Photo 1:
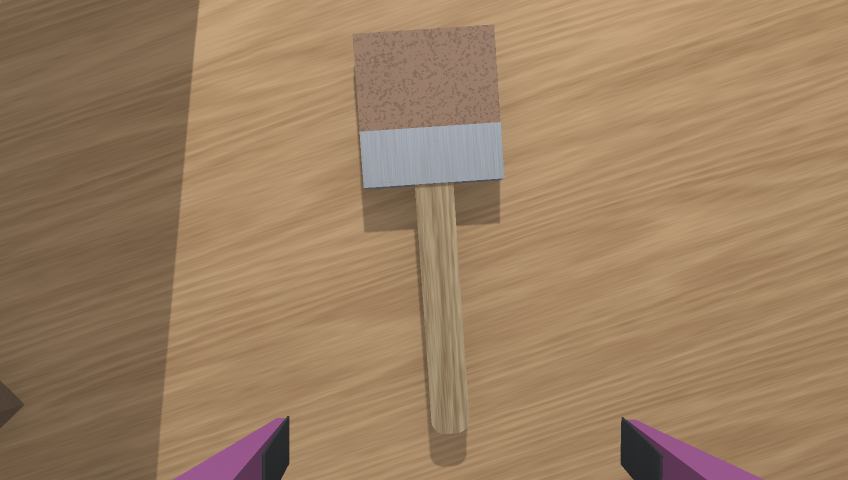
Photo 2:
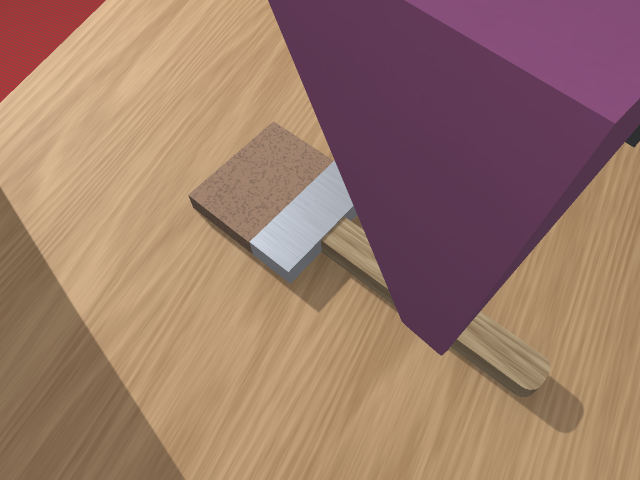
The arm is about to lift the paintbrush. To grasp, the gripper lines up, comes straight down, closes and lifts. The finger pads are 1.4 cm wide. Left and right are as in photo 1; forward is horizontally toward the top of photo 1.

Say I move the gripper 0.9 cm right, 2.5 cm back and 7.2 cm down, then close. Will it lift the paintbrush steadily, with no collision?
No
